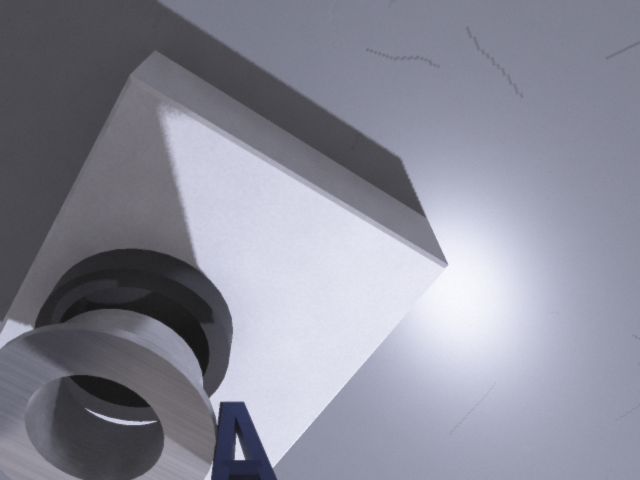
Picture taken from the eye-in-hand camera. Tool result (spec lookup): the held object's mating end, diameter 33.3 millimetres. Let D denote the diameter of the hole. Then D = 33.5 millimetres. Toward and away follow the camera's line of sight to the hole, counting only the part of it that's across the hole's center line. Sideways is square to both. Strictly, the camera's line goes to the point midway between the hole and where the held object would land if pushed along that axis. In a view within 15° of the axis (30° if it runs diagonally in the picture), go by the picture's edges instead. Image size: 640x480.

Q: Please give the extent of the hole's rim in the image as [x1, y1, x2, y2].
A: [55, 287, 208, 407]

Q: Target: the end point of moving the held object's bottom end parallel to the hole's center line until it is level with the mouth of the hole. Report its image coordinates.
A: (133,350)

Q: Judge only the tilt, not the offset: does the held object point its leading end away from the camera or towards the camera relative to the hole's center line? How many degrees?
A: 1 degree away

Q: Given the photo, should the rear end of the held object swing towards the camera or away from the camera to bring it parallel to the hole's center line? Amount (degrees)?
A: 1 degree away

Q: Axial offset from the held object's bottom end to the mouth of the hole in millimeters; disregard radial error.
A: 8.6 mm

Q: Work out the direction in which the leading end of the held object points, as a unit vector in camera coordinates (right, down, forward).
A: [0.04, -0.42, 0.91]

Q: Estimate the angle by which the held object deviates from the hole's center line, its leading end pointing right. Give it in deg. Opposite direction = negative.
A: +6

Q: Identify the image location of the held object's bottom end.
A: (123,377)

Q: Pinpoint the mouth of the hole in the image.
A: (133,350)

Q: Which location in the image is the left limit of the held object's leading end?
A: (45,349)

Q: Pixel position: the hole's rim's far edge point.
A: (113,403)
